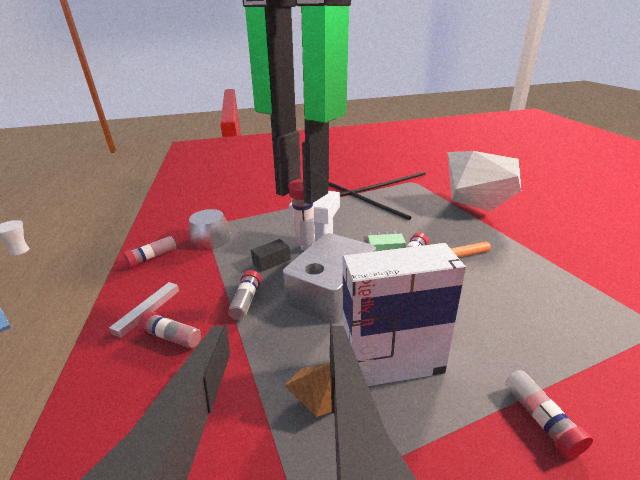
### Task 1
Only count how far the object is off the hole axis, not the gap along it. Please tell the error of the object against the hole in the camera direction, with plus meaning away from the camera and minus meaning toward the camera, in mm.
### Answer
-7.0 mm

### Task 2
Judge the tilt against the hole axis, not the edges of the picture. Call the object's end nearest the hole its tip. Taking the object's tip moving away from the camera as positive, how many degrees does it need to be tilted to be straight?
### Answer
-5°

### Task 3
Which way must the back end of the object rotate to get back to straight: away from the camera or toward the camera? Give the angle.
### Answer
Away from the camera, 5°

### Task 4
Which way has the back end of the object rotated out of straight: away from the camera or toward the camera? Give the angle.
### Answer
Toward the camera, 5°

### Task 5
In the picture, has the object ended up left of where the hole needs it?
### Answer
Yes

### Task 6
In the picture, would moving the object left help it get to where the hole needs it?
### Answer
No
